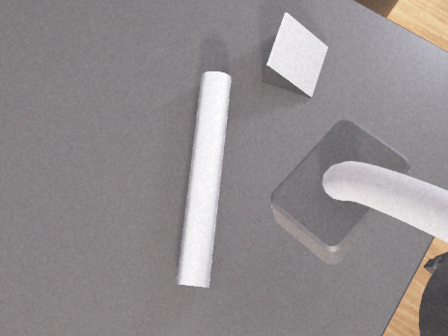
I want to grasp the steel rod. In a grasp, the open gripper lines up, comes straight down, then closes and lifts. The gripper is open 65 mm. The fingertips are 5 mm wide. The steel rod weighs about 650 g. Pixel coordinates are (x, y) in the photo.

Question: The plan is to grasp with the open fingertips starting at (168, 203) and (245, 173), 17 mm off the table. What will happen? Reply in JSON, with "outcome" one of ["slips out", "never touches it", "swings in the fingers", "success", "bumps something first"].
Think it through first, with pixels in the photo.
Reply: Way in: clear.
The fingers overlap it by 8 mm from their tips.
They meet a corner or a slope.
That's too steep for friction to hold.
Answer: {"outcome": "slips out"}
